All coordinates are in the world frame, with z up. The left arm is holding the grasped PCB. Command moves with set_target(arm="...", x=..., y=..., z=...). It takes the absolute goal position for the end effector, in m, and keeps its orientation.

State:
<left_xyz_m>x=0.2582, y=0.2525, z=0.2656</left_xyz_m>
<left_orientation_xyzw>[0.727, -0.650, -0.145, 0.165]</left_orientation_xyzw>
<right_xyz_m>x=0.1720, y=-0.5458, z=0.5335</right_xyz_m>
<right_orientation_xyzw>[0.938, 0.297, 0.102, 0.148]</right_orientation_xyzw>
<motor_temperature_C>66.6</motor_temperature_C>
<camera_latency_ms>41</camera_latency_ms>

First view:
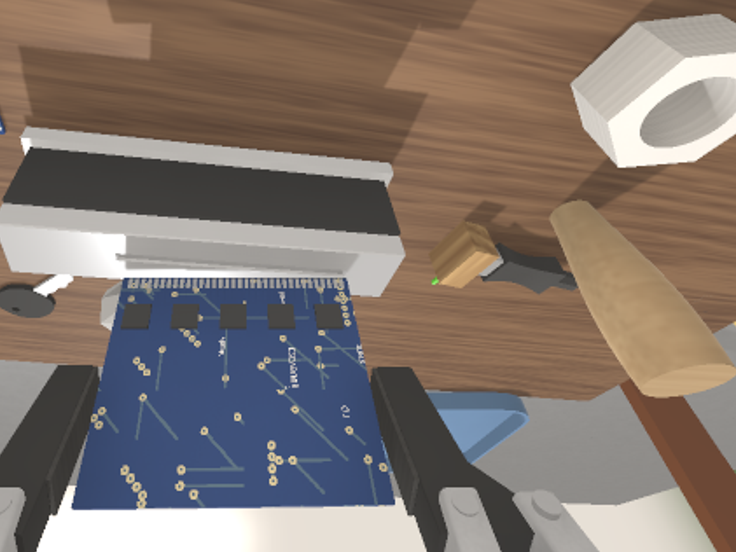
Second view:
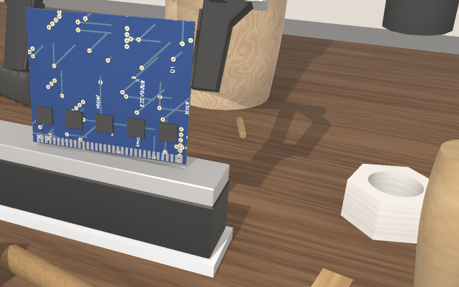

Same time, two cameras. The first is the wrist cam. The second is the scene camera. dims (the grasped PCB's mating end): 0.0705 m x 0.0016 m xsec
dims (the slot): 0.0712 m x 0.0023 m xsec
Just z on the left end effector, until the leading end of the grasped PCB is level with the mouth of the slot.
set_target(arm="left", x=0.2582, y=0.2525, z=0.2634)
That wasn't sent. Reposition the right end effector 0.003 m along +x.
set_target(arm="right", x=0.1750, y=-0.5458, z=0.5335)
